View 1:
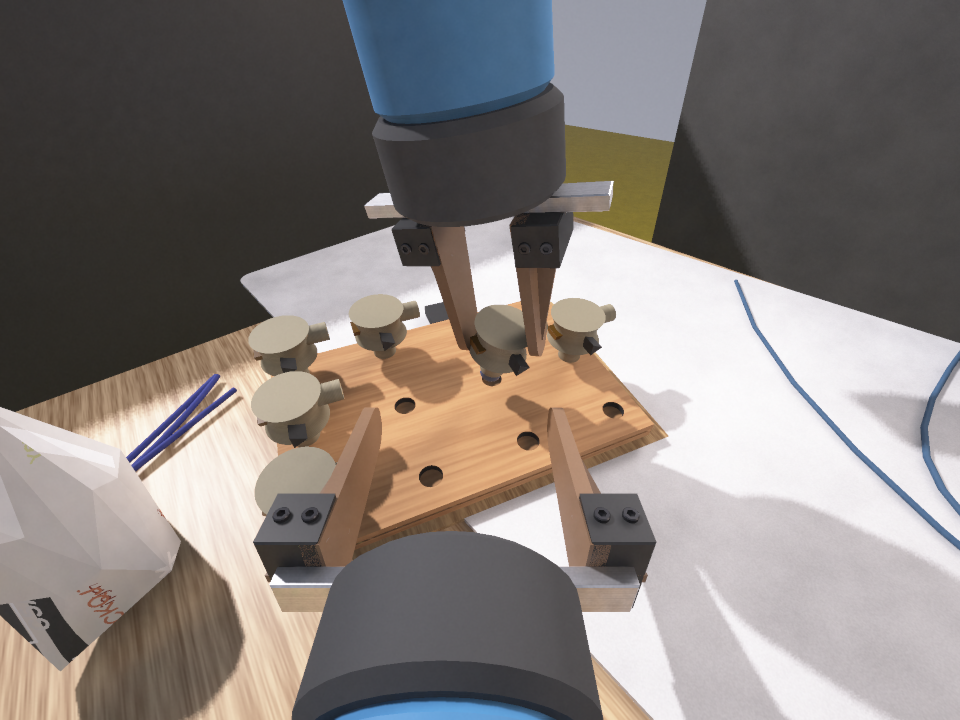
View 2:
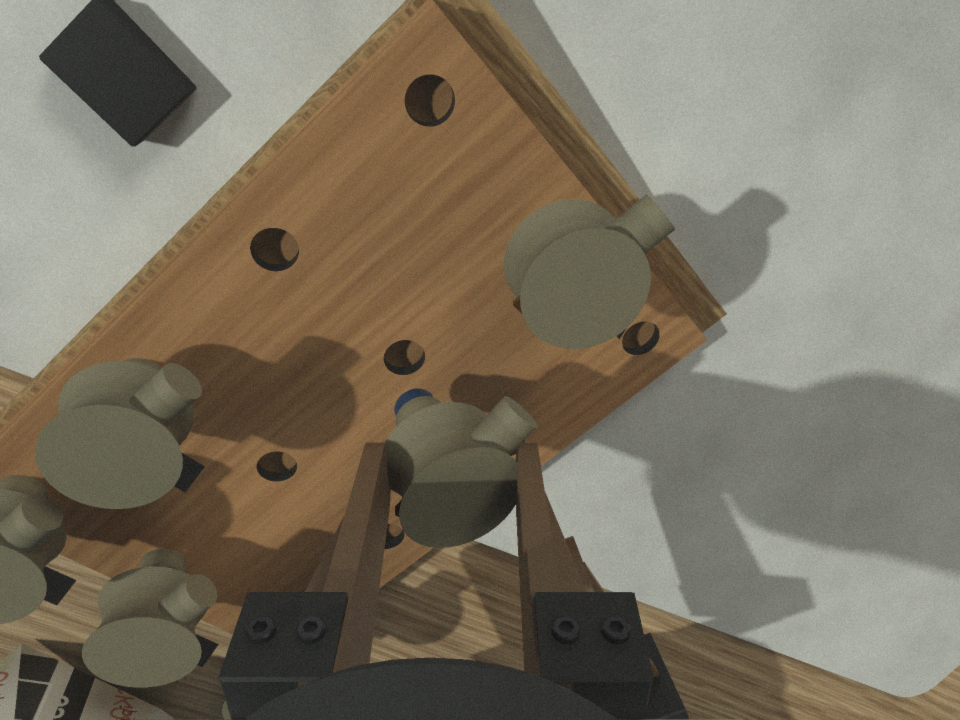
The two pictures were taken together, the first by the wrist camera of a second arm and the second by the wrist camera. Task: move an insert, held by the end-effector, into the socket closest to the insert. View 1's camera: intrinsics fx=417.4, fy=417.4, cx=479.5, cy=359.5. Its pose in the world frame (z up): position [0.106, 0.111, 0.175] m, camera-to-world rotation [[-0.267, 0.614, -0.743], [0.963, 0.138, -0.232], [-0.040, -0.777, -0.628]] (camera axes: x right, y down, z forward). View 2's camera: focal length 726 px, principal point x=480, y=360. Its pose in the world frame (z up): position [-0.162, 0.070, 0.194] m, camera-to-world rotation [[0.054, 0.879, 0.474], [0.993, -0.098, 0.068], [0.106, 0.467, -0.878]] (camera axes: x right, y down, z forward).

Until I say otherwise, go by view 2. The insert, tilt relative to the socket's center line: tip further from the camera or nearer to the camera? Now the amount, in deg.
Nearer, 3°
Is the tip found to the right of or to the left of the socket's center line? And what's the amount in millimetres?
0 mm
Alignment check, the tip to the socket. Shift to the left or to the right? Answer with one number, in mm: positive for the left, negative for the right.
0
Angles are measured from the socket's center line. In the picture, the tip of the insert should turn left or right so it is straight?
right
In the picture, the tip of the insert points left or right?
left
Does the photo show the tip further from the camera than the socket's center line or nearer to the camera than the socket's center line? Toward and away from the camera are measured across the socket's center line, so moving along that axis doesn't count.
Further
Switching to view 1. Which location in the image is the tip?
x=490, y=373
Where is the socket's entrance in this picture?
x=491, y=378
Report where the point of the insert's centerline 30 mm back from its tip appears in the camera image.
x=502, y=337
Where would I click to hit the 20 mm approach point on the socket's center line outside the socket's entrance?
x=492, y=354
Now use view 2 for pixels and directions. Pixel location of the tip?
x=413, y=404
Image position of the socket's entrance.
x=404, y=357
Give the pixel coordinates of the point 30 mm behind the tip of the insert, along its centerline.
x=451, y=477
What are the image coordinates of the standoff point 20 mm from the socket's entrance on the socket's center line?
x=412, y=399
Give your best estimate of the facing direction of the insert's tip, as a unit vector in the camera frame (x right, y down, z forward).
[-0.37, -0.53, 0.76]
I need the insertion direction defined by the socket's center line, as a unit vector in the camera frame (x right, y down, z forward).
[-0.18, -0.54, 0.82]
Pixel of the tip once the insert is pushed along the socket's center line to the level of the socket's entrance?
x=409, y=379
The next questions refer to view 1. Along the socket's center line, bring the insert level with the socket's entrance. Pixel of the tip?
x=489, y=388
